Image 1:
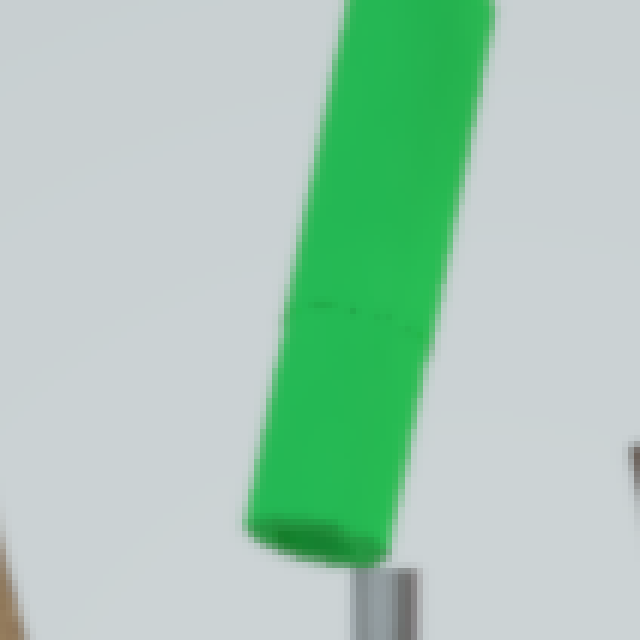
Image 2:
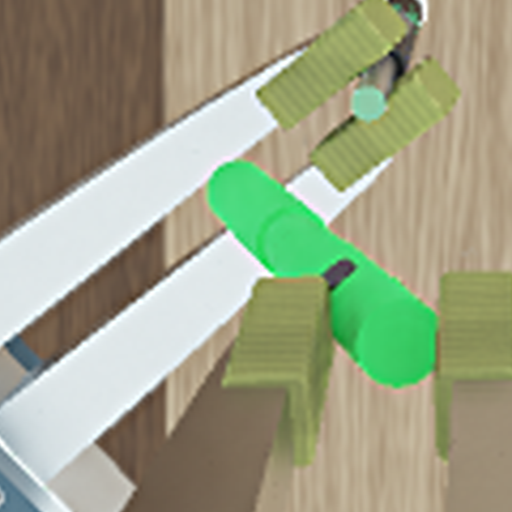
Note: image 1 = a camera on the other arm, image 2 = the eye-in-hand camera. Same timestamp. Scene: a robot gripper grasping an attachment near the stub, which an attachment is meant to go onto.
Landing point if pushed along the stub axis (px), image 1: (316, 571)
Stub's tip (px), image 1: (384, 568)
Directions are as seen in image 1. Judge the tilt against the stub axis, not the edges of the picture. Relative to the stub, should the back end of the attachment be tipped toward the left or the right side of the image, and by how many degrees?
Toward the left side, 12 degrees
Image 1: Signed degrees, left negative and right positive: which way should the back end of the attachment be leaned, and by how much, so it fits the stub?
-12°
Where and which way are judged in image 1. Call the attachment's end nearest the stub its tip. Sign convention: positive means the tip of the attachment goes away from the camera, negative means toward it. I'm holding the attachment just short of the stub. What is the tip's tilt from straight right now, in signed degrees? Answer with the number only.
-16
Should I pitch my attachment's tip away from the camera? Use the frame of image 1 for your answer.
Yes.
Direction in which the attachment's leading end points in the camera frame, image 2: [-0.30, -0.26, 0.92]
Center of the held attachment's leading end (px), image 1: (315, 545)
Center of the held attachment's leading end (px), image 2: (237, 191)
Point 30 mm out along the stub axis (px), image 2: (353, 143)
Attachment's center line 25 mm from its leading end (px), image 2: (270, 222)
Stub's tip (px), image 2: (368, 103)
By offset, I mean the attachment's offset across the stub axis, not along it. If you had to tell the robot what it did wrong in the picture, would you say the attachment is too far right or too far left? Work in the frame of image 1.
I'd say it's too far left.
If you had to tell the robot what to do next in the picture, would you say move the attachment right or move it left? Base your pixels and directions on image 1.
I'd say move it right.
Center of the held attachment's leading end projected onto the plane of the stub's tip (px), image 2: (238, 188)
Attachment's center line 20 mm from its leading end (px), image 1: (370, 267)
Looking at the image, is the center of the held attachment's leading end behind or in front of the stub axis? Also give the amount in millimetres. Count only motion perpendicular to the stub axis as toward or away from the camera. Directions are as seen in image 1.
24.8 mm in front
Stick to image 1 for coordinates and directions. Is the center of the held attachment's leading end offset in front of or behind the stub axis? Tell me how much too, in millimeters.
24.8 mm in front
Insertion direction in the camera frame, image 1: [0.01, 0.99, 0.13]
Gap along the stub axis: 1.8 mm
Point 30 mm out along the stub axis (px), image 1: (379, 170)
